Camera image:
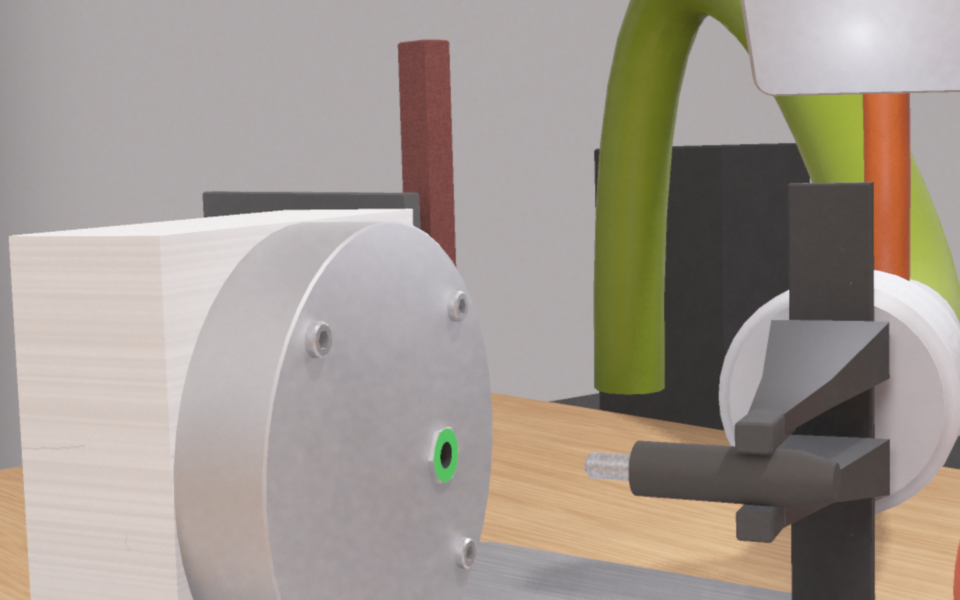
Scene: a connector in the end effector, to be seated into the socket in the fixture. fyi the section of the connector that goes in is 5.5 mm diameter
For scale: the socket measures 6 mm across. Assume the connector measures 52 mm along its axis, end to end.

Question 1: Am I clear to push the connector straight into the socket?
Yes. It's lined up and straight, so slide it straight in.
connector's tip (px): [587, 464]
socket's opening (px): [446, 455]
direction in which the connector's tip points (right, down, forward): [-0.90, -0.02, 0.43]
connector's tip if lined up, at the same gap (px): [587, 464]
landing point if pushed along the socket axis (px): [446, 455]
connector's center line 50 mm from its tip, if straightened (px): [826, 480]
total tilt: 0 degrees
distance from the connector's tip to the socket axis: 0.000 m
